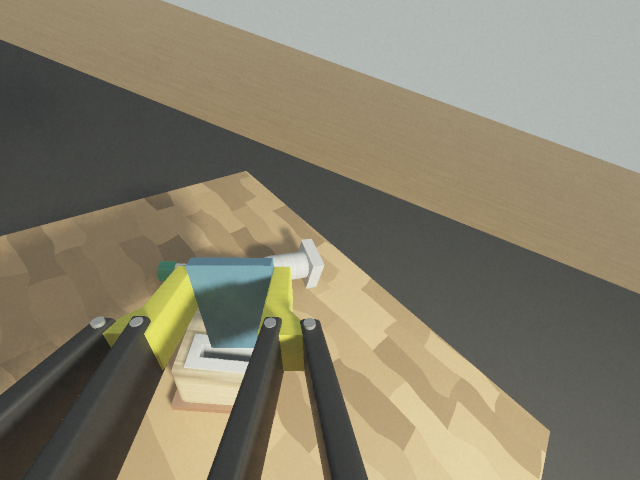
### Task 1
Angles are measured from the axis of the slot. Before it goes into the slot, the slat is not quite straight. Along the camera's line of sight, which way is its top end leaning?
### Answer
Away from the camera

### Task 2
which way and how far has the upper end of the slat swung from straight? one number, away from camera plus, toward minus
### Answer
+14.6°

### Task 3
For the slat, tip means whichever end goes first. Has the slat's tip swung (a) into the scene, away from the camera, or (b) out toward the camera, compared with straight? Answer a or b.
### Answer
b

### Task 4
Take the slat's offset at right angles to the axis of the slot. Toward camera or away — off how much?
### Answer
3.3 mm toward the camera.

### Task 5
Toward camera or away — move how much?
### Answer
3.3 mm away from the camera.

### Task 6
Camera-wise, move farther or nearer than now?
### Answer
Farther

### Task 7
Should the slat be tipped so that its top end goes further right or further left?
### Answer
right

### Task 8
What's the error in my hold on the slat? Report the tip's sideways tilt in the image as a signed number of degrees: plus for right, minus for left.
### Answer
11.5°

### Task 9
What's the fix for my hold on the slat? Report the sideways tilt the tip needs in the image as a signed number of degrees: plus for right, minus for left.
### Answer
-11.5°

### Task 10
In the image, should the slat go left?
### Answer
Yes

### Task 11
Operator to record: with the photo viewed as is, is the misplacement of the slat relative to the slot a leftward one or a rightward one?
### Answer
Rightward

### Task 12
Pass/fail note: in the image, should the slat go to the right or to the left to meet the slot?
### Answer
To the left

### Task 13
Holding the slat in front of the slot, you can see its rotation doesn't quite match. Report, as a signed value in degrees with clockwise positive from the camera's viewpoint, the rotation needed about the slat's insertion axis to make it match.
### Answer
-1.8 degrees

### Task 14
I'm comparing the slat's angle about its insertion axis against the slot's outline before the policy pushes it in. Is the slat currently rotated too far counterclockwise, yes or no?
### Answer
No.

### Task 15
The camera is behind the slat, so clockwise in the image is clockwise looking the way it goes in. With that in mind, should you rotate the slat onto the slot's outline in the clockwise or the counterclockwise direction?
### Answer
Rotate it in the counterclockwise direction.
